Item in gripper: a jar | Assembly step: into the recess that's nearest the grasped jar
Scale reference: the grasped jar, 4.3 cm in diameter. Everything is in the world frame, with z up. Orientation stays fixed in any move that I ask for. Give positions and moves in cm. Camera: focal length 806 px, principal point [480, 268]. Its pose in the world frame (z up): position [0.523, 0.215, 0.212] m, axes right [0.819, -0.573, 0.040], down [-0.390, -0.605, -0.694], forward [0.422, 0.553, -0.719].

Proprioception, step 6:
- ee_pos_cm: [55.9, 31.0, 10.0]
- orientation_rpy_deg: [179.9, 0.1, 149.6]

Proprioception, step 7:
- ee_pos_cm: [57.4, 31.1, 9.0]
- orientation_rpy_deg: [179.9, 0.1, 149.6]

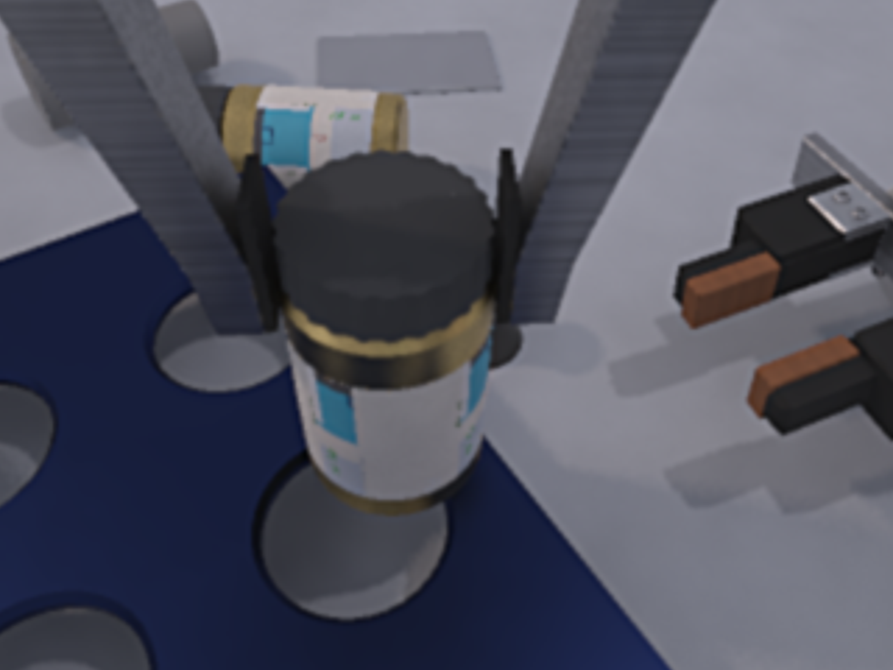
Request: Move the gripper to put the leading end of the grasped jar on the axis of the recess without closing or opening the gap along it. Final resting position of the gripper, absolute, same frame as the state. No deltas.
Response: [55.5, 30.0, 9.0]
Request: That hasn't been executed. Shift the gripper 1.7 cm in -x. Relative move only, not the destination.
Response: [-1.7, 0.0, 0.0]
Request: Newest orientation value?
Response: [179.9, 0.1, 149.6]
